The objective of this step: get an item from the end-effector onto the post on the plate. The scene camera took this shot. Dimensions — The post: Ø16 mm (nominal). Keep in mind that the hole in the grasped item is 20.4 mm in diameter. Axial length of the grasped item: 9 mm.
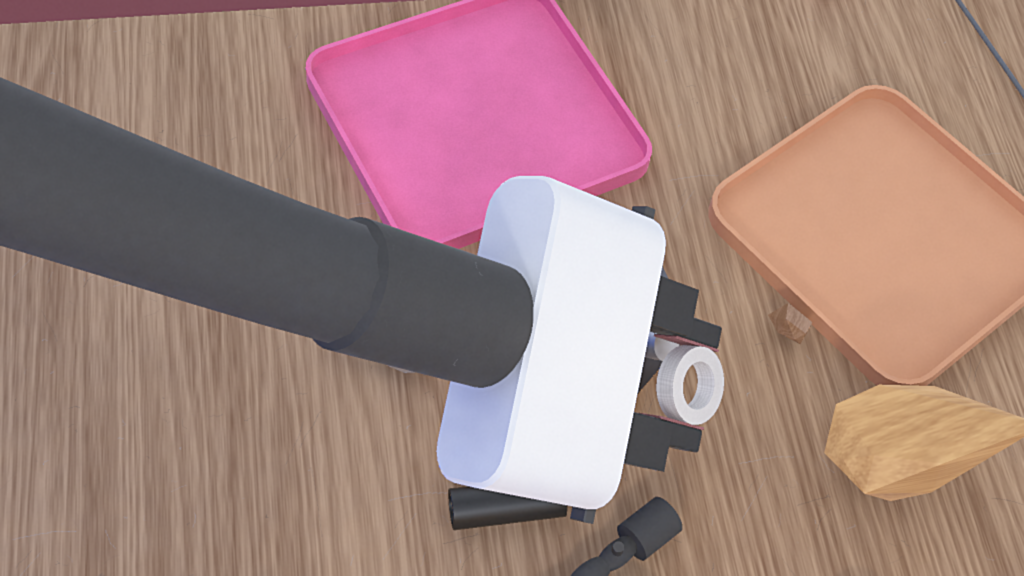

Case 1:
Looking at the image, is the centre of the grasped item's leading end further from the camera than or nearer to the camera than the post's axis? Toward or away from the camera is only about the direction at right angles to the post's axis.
Nearer

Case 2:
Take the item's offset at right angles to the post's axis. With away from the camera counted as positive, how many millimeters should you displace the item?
4.0 mm

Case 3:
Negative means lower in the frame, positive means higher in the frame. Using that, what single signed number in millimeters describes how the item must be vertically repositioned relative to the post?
+15.7 mm

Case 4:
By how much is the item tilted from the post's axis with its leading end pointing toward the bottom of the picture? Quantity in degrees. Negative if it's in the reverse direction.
4

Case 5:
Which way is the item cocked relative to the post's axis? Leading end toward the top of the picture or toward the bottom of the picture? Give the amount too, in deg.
Down, 4°

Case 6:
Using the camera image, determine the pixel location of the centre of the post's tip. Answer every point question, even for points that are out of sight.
[666, 343]

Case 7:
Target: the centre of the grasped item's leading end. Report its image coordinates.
[682, 383]

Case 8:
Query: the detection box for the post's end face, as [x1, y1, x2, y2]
[654, 324, 679, 361]

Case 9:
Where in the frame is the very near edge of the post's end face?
[654, 340]

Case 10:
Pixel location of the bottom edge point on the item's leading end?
[676, 421]

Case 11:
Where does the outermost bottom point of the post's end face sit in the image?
[663, 361]

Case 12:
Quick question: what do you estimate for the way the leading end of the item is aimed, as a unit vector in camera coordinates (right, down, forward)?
[-0.67, -0.05, 0.74]

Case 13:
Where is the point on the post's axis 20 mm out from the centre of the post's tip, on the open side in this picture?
[701, 349]

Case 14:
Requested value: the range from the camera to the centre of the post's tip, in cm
62.8 cm

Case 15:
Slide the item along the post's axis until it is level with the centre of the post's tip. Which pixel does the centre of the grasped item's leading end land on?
[653, 377]

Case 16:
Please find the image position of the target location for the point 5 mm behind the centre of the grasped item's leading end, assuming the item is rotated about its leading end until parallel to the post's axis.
[690, 385]
